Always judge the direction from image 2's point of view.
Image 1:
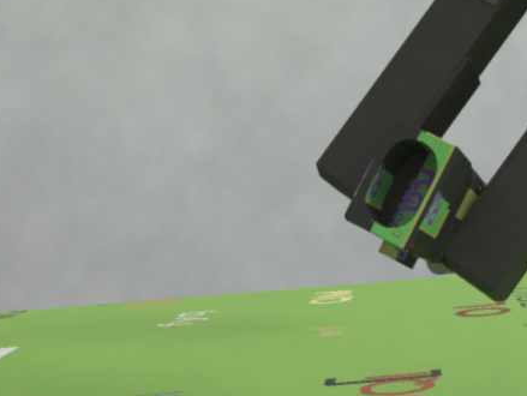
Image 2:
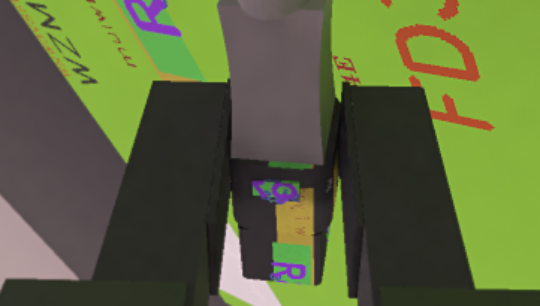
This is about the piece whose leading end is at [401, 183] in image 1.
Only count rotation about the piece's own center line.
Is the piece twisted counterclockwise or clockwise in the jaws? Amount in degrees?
7.9° clockwise
